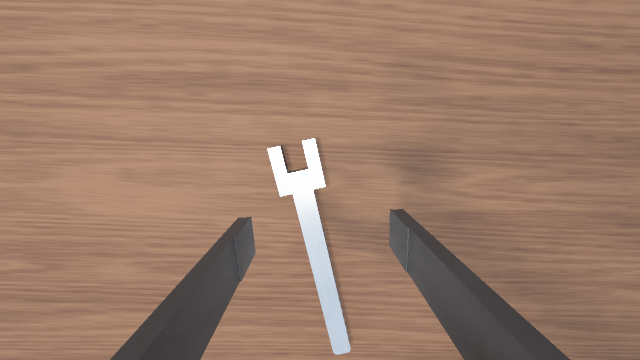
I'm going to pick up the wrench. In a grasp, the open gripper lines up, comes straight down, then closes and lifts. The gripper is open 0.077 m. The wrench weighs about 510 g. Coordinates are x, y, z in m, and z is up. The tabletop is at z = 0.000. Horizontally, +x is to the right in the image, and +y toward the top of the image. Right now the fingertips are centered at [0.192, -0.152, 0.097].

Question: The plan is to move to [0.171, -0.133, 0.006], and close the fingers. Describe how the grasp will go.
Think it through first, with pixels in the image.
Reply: Open fingertips: [256, 172] and [337, 168]
Their height above the table: 0.006 m
Way in: clear.
The fingers overlap it by 0.006 m from their tips.
Width at the pads: 0.048 m
Once gripped, the pads press on it about 10° from head-on.
Weight: about 510 g
Center of mass: [317, 247], 0.082 m horizontally from the middle of where it's gripped
That's more twist than the pads can resist.
Answer: It swings in the fingers, since they grip too far from its center of mass.

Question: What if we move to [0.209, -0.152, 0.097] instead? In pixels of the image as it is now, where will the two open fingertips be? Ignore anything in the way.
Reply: [283, 234] and [418, 227]

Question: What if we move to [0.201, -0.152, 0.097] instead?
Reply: [268, 234] and [404, 227]

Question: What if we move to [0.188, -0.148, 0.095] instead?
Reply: [246, 227] and [381, 220]

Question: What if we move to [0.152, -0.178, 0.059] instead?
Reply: [216, 244] and [317, 238]
